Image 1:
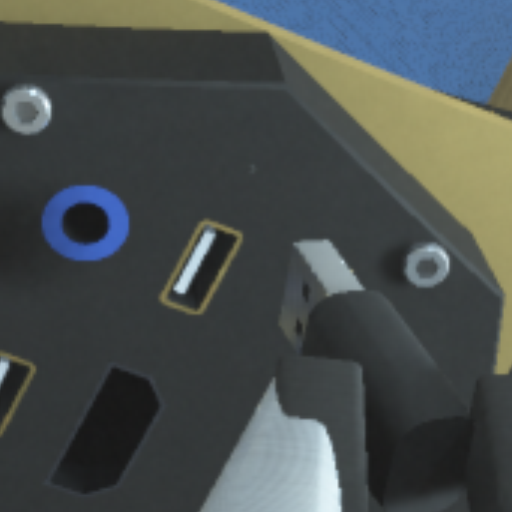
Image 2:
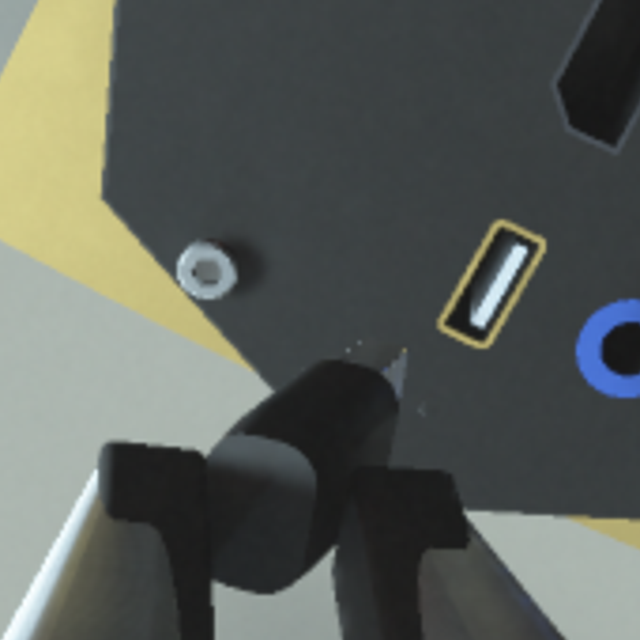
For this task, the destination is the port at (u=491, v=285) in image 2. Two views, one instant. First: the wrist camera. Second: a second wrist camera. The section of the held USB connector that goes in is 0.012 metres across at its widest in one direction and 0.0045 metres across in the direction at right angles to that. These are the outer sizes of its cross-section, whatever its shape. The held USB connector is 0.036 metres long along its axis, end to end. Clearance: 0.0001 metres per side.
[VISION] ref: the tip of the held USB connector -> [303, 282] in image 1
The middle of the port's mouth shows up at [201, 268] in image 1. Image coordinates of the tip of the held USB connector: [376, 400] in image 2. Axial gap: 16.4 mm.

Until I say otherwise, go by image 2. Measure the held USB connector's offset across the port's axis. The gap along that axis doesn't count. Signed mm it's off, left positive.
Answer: 10.6 mm
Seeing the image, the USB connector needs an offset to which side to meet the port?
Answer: The right
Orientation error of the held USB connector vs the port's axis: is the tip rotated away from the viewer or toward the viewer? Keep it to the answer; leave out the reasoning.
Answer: Away
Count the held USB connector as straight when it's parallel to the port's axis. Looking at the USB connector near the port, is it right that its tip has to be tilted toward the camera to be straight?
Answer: Yes
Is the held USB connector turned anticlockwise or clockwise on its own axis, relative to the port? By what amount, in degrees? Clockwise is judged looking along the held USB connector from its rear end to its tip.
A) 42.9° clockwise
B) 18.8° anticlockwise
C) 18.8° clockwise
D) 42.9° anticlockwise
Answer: B
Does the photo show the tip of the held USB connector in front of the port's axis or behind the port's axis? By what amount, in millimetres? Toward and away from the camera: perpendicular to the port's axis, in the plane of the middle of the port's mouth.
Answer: 6.5 mm behind
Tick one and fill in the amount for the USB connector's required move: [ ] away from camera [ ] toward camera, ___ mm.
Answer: Toward camera, 6.5 mm
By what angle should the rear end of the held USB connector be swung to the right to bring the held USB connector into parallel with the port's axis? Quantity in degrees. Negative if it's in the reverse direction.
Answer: +12.9
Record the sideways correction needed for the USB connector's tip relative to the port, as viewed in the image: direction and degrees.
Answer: Left, 12.9°
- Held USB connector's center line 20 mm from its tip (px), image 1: [369, 380]
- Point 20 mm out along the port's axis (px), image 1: [214, 347]
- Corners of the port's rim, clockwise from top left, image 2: [499, 224], [541, 244], [483, 344], [442, 325]
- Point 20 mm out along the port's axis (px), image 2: [493, 354]
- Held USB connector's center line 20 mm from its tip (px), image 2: [313, 459]
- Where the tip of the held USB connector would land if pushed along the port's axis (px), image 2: [384, 341]
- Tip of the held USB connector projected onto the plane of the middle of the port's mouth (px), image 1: [285, 221]
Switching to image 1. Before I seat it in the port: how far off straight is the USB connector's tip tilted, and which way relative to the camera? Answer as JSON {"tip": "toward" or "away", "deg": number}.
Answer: {"tip": "toward", "deg": 8.4}
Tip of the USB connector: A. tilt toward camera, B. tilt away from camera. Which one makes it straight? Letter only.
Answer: B
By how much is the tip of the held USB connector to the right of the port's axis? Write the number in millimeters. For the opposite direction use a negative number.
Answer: +11.7
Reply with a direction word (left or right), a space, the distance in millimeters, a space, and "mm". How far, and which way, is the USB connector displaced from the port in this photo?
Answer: right 11.7 mm
